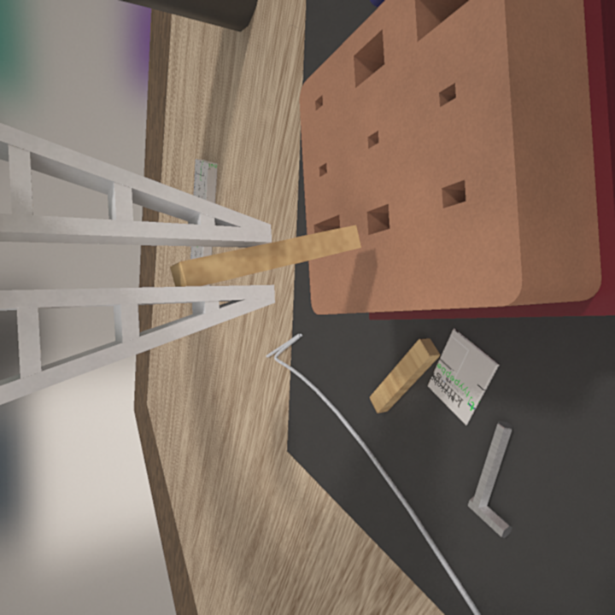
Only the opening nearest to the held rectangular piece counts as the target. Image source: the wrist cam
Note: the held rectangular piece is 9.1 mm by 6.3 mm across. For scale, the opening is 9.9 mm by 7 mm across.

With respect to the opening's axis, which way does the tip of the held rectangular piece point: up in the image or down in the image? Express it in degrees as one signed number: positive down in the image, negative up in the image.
-11

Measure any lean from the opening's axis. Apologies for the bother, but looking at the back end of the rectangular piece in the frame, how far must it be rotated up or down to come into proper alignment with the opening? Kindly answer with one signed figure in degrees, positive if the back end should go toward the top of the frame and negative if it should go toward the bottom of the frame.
+11°

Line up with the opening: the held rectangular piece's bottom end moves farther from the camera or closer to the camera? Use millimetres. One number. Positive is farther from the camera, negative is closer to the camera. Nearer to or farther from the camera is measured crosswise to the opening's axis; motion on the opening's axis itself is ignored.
-1.2

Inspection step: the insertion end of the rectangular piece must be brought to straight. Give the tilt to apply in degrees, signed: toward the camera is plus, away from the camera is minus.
4°

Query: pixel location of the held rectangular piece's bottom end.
(349,239)

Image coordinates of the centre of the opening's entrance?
(378,220)

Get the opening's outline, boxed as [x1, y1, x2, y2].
[366, 203, 389, 235]

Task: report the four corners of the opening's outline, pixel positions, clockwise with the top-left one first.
(366,211), (388,203), (389,228), (368,235)

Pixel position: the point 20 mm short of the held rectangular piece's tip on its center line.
(289,252)

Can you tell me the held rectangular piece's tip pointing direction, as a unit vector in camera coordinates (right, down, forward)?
[0.83, -0.25, 0.50]

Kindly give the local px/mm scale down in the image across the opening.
3.6

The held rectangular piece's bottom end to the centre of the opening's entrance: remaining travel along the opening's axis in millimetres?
8.7 mm

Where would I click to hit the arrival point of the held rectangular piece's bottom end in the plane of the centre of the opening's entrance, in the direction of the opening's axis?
(374,239)
